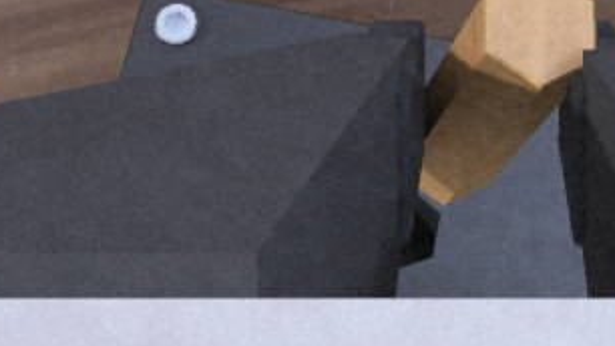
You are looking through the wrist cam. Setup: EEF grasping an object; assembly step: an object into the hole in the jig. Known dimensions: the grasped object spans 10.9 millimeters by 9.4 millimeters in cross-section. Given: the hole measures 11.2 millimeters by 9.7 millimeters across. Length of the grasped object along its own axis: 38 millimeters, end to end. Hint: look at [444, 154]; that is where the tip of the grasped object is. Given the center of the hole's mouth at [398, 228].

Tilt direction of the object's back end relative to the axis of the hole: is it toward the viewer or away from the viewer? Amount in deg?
Toward, 0.5°

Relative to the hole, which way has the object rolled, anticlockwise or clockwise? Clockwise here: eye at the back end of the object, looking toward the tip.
Anticlockwise

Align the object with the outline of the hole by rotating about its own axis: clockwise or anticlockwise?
Clockwise

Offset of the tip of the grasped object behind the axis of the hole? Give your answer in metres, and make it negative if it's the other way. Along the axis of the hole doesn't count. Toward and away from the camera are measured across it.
-0.0020

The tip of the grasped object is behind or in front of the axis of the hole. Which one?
In front

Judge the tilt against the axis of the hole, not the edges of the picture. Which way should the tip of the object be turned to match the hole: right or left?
Right

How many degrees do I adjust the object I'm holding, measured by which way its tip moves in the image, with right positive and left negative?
8.5°

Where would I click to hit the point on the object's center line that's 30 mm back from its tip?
[517, 58]

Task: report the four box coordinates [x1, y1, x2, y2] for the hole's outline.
[356, 187, 439, 270]

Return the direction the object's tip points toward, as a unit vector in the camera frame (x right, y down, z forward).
[-0.24, 0.41, 0.88]

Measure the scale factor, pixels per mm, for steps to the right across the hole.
8.0

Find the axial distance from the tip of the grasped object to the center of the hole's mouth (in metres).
0.0367 m

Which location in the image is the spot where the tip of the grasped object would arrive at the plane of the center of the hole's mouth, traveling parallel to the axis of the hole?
[425, 249]
